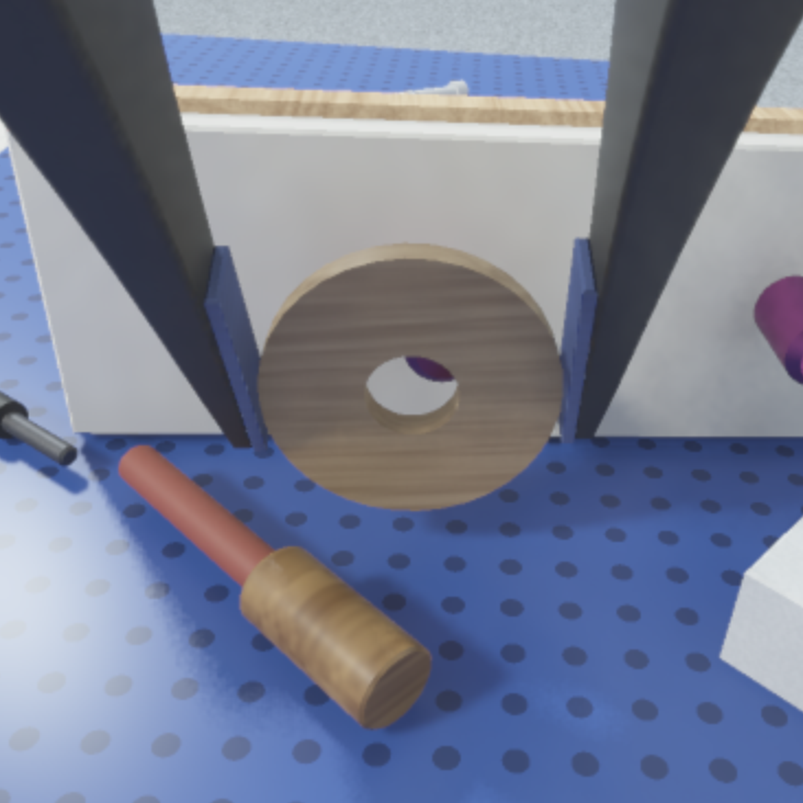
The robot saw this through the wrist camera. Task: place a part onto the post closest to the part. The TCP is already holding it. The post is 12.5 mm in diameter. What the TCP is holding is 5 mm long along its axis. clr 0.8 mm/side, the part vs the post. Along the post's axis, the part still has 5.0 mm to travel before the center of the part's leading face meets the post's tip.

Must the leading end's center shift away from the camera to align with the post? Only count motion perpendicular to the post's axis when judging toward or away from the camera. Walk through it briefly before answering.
Leading end at (412, 377), post at (443, 355)
Gap along the axis ≈ 5.0 mm
Pushed straight on, it lands at (411, 360)
Its miss has a component of 3.4 px away from the camera
Scale that way ≈ 5.51 px/mm
Offset = 3.4 / 5.51 = 0.6 mm
Answer: no
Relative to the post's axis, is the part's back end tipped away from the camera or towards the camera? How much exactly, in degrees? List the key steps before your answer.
If it were straight, the part would be seen about 32° from end-on
It's seen about 33° from end-on
Its back end leans 33 - 32 = 1° away from the camera, so its leading end points towards the camera
Answer: 1° away
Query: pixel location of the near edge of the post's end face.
(442, 331)
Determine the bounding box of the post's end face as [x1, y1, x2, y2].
[416, 331, 470, 378]
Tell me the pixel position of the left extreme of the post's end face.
(416, 356)
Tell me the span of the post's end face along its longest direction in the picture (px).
54
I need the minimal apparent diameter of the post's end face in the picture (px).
46
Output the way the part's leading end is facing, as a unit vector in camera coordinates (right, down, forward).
[-0.05, -0.58, 0.81]
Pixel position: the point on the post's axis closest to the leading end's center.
(444, 372)
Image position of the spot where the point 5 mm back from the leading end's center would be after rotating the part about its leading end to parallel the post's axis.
(412, 395)
